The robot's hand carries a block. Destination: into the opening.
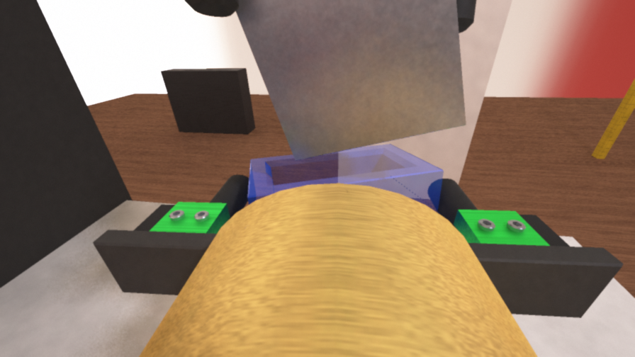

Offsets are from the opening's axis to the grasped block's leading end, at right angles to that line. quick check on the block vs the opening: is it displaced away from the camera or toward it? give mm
toward the camera, 10.5 mm
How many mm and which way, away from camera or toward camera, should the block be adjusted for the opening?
10.5 mm away from the camera.
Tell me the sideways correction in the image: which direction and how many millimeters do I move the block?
Left, 12.6 mm
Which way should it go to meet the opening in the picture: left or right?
Left
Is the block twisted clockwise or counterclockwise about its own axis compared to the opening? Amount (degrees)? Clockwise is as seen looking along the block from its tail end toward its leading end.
clockwise, 29.1°
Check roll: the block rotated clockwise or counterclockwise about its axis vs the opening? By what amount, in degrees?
clockwise, 29.1°
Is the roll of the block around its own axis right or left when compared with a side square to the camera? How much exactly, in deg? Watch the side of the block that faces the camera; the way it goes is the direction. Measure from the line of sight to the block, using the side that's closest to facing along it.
left, 8.7°
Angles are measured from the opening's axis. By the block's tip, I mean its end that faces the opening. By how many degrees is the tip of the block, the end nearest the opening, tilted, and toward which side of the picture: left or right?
15.1° to the right
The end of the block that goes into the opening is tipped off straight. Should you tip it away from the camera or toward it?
toward
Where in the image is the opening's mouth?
(336, 163)
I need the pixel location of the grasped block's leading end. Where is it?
(373, 132)
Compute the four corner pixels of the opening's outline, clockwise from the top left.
(270, 162), (382, 149), (410, 165), (273, 182)
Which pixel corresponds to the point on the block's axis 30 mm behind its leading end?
(347, 28)
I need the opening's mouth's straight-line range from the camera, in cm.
9.7 cm
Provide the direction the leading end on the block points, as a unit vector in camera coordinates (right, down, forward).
[0.31, 0.85, 0.41]
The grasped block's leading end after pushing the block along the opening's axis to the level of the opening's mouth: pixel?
(371, 173)
